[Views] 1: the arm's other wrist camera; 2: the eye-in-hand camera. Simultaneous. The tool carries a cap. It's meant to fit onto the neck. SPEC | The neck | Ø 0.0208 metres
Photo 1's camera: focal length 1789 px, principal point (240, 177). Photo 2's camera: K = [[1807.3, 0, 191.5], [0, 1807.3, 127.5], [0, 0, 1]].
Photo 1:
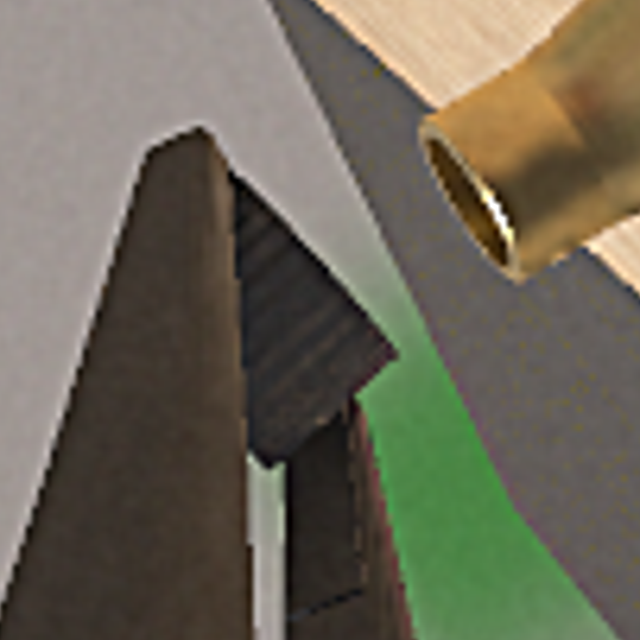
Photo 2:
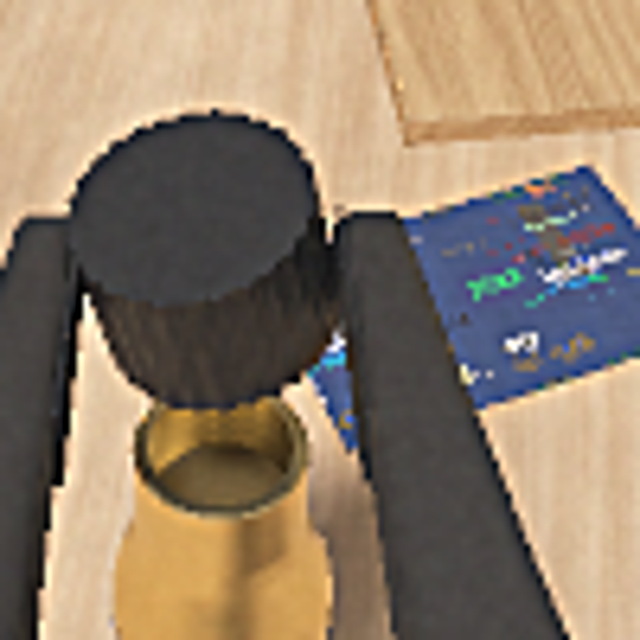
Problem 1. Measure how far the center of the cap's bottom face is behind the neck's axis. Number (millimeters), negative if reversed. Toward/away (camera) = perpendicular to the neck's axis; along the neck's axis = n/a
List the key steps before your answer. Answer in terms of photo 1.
Photo 1: leading end at (315, 264), neck at (468, 202)
Photo 2: leading end at (223, 312), neck at (220, 444)
Let g be the gap along the axis, d the offset away from photo 1's camera, and s the offset downward in photo 1
s ≈ -2.8 mm
In photo 1 it looks 17.9 mm out along the axis: 0.98 g + 0.18 d = 17.9
In photo 2 it looks 14.7 mm out along the axis: 0.6 g + 0.71 d - 0.37 s = 14.7
Solving: g = 17.4 mm, d = 4.5 mm
Answer: 4.5

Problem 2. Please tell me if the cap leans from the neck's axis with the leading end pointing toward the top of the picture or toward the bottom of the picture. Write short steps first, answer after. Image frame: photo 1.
Leading end at (315, 264)
10 mm back along its center line: (248, 324)
If it were straight, that would be at (238, 310)
The difference has a component of 17.4 px toward the bottom of the picture
At about 9.07 px/mm, that's 17.4 / 9.07 = 1.9 mm
Its back end leans asin(1.9 / 10) = 11° that way, so its leading end points toward the top of the picture
Answer: Up

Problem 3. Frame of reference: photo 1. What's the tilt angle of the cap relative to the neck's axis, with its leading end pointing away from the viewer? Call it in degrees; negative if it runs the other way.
-2

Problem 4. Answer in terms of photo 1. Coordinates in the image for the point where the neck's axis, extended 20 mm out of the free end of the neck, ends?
(311, 296)

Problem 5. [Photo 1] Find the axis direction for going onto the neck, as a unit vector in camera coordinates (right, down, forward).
[0.86, -0.51, 0.08]

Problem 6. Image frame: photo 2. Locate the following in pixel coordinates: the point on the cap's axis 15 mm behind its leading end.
(196, 227)

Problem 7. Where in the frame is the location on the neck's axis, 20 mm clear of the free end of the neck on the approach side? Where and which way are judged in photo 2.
(220, 333)

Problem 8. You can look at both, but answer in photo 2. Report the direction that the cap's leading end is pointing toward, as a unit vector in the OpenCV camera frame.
[0.20, 0.68, 0.70]

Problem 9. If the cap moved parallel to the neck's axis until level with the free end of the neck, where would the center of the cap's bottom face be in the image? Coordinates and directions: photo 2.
(223, 408)

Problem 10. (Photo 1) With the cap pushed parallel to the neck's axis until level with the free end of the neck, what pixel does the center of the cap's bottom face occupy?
(448, 184)
